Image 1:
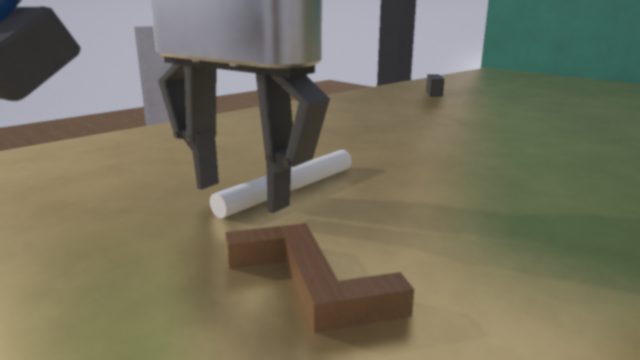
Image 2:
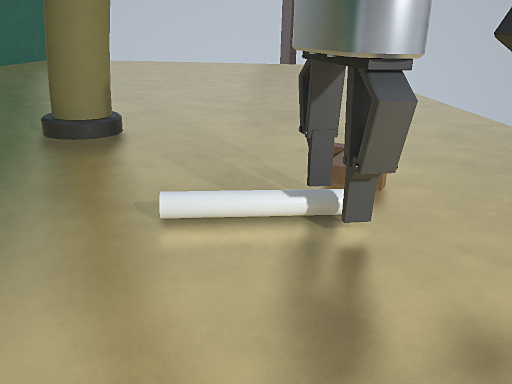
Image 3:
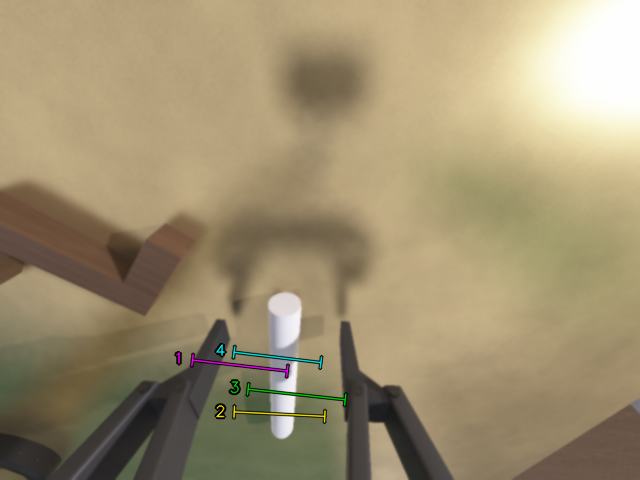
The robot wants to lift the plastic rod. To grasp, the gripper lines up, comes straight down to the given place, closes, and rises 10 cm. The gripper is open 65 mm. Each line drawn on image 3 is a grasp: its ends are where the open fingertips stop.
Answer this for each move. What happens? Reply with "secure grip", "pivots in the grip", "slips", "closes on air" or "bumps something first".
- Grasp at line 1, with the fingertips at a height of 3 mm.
bumps something first
